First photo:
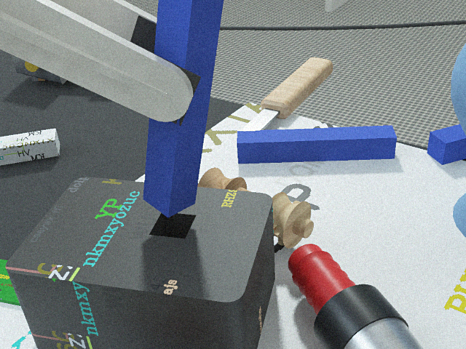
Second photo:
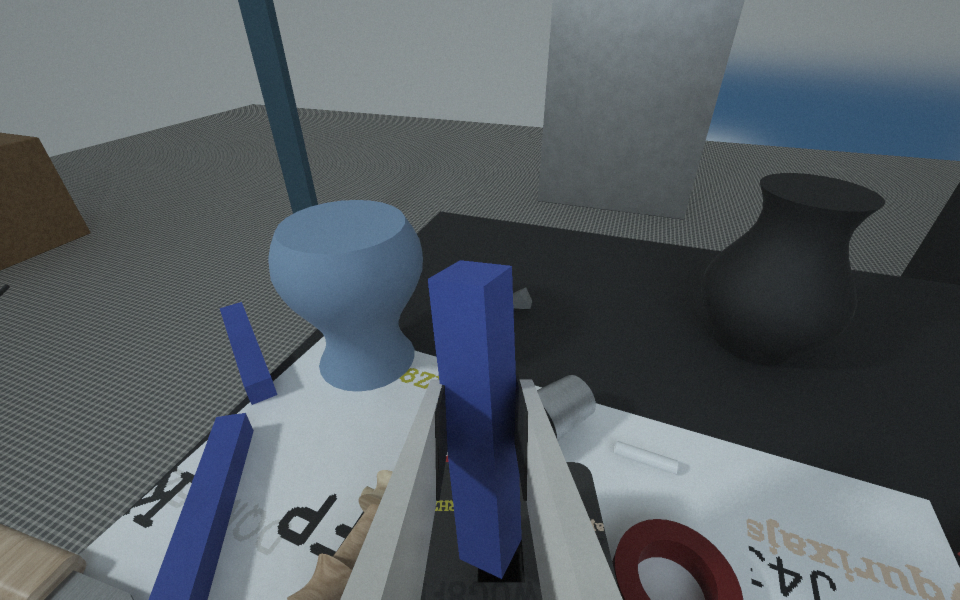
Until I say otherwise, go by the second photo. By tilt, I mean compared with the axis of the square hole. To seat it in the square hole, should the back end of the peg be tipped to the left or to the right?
right

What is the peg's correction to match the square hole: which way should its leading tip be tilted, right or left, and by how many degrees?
Left, 4.2 degrees

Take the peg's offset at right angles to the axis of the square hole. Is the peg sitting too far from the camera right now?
No

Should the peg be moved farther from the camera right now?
Yes

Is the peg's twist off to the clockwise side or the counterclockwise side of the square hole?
clockwise

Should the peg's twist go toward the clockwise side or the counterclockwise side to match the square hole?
counterclockwise

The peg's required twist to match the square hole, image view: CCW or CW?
CCW

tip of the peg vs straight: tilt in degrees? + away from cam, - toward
-11.6°

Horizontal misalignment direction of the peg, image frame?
left

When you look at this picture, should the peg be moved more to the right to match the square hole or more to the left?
right

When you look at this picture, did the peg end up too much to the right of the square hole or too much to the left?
left

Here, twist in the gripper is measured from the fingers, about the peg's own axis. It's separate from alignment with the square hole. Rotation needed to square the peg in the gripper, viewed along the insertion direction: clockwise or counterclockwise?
Counterclockwise

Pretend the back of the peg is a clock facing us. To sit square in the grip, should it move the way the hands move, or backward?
It should move backward, 28.3°.

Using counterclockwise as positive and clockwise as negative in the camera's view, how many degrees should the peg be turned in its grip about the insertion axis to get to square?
+28.3°
